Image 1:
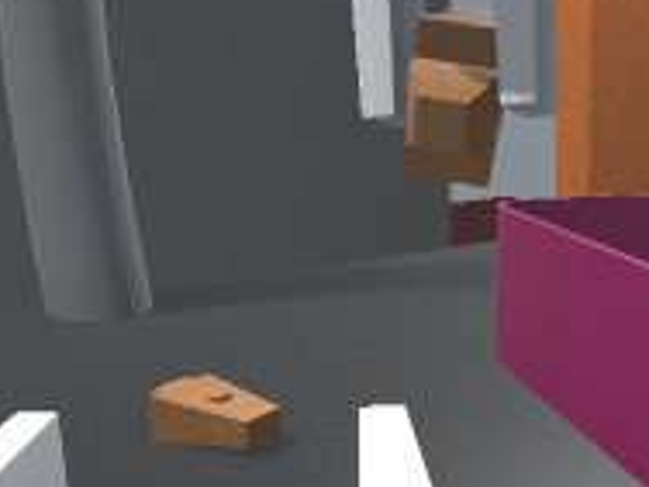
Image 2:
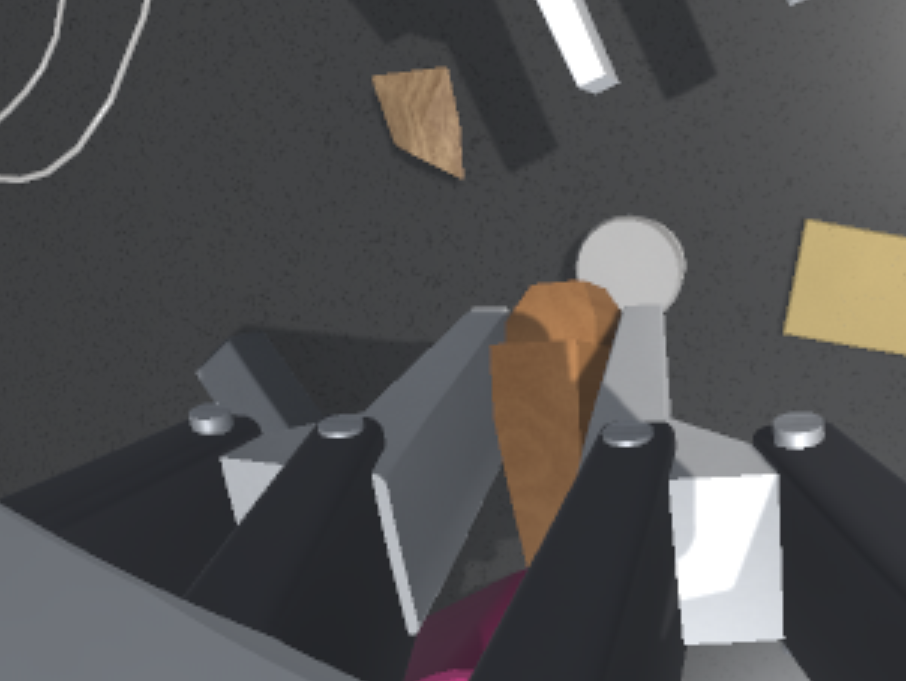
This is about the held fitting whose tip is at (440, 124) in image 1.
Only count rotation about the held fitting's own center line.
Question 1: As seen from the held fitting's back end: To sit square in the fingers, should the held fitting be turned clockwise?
yes
